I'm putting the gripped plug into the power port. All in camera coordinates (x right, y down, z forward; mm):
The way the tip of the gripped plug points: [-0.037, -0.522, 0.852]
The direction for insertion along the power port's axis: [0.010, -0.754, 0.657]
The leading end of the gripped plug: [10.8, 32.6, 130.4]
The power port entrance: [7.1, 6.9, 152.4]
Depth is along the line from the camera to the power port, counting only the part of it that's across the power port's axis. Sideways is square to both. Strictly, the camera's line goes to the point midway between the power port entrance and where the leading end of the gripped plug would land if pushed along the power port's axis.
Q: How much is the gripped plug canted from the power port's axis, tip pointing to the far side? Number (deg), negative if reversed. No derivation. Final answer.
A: 17
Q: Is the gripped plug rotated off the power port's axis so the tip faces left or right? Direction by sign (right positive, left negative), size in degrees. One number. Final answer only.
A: -4
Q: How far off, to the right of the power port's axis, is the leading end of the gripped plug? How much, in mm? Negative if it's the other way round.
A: 3.9
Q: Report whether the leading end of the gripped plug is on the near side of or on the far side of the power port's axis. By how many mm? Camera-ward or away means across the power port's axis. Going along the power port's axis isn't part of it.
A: 0.6 mm to the far side
